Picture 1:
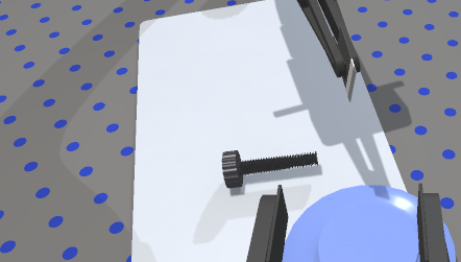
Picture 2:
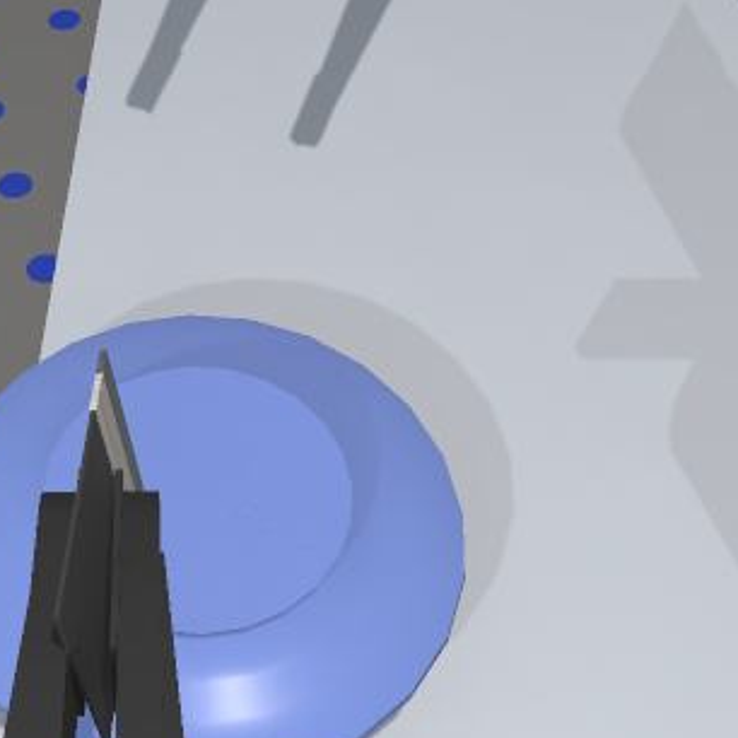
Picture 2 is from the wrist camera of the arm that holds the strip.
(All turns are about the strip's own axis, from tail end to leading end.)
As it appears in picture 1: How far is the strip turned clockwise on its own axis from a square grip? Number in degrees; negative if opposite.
9
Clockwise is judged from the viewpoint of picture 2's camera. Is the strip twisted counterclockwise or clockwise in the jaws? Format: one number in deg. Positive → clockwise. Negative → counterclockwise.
-9
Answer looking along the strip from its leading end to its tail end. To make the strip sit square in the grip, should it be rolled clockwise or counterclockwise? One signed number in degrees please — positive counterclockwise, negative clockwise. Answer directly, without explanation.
9
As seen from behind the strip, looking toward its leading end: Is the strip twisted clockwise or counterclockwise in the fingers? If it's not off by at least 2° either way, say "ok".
Counterclockwise
